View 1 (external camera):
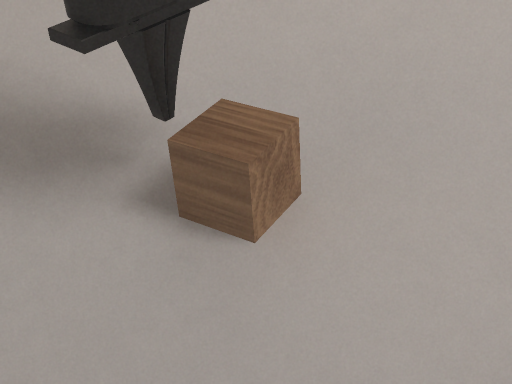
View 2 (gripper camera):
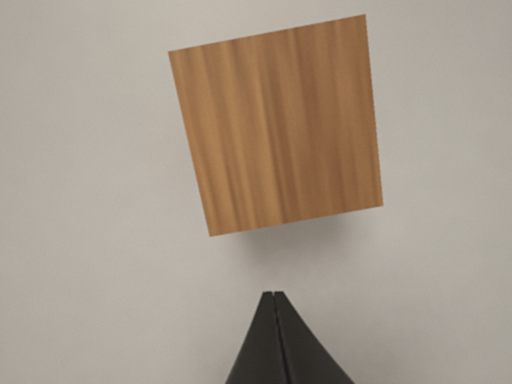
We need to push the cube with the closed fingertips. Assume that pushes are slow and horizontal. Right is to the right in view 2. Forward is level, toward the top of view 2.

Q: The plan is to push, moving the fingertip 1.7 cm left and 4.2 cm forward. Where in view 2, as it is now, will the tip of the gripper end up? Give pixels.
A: [210, 158]

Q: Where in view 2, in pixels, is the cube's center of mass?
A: [274, 130]

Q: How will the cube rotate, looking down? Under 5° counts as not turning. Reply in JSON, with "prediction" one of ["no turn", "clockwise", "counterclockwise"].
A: {"prediction": "clockwise"}

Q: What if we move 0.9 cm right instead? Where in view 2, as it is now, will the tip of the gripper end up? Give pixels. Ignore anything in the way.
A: [304, 303]
